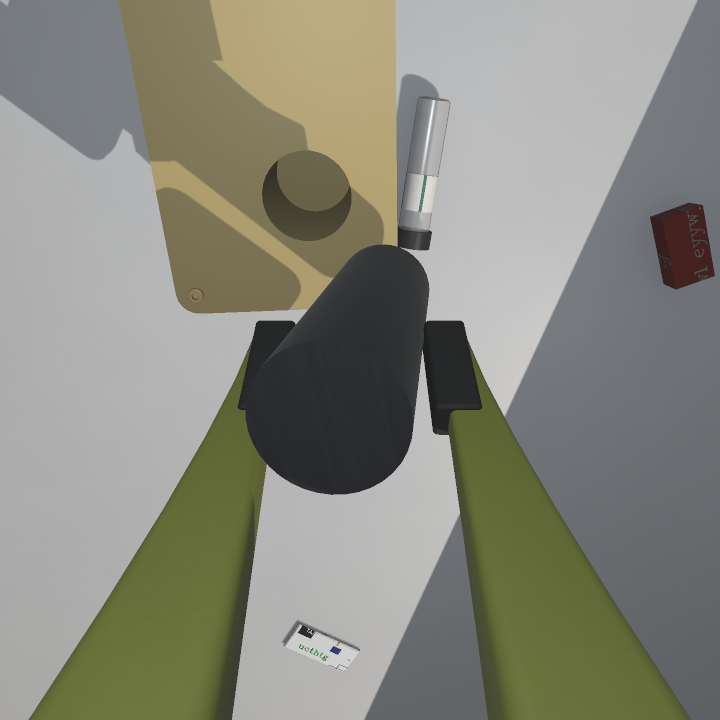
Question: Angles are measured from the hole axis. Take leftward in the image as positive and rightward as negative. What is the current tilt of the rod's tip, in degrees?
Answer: -9.0°
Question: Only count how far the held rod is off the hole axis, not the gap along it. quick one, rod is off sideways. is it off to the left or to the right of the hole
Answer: to the right
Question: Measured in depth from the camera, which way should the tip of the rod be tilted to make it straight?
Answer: Toward the camera
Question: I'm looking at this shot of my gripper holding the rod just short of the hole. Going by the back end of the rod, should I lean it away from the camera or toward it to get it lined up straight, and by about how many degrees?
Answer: Away from the camera, 6.4°
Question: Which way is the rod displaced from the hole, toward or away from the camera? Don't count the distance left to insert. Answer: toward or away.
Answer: away
